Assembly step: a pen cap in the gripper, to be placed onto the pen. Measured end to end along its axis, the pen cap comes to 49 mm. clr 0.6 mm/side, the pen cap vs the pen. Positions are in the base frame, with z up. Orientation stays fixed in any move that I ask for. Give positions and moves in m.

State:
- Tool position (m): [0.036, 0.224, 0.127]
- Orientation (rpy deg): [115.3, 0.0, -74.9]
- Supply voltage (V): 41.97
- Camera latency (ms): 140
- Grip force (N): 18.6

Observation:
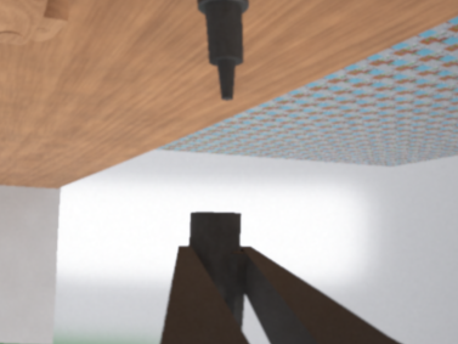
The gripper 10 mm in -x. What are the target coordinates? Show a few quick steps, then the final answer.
Now at [0.036, 0.224, 0.127]
Move by [-0.010, 0.000, 0.000]
x: 0.036 - 0.010 = 0.026
y: 0.224 + 0.000 = 0.224
z: 0.127 + 0.000 = 0.127
Final answer: [0.026, 0.224, 0.127]
